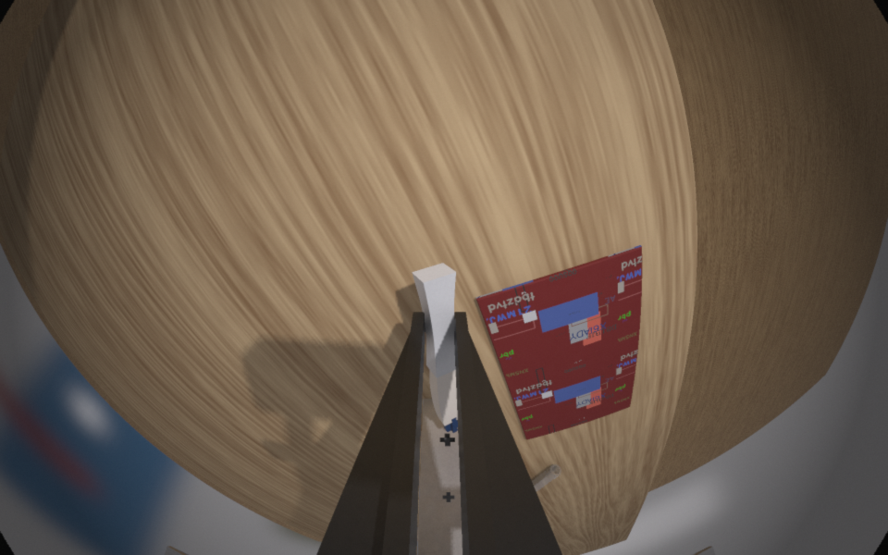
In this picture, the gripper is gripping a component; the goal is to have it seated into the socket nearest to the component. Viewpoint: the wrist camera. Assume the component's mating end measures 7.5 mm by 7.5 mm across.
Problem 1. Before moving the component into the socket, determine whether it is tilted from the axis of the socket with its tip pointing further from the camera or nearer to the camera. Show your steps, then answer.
If it were straight, the component would be seen about 32° from end-on
It's seen about 36° from end-on
Its tail end leans 36 - 32 = 4° further from the camera, so its tip points nearer to the camera
=> nearer
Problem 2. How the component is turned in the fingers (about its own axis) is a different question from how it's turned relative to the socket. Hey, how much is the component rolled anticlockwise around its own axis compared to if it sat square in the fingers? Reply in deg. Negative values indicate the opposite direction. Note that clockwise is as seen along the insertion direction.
28
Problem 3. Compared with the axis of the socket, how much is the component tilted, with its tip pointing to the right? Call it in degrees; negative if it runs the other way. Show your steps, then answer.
Tip at (452, 428)
50 mm back along its center line: (443, 355)
If it were straight, that would be at (455, 361)
The difference has a component of 12.5 px to the left
At about 2.55 px/mm, that's 12.5 / 2.55 = 4.9 mm
Its tail end leans asin(4.9 / 50) = 6° that way, so its tip points to the right
=> 6
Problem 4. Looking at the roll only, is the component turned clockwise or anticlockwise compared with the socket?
anticlockwise
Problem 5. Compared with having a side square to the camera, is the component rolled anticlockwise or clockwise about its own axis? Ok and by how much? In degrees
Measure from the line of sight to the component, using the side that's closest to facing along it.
anticlockwise, 24 degrees
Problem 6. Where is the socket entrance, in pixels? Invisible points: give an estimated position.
(447, 439)
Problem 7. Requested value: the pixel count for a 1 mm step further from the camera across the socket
1.6
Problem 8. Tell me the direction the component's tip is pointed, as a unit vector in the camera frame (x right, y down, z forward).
[0.09, 0.89, 0.45]
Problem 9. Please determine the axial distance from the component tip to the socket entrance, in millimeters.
11.9 mm
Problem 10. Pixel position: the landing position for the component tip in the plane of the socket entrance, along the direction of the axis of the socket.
(451, 439)
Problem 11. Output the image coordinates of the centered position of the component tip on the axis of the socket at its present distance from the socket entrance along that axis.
(447, 428)
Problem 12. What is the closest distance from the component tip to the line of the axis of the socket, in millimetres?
2.1 mm
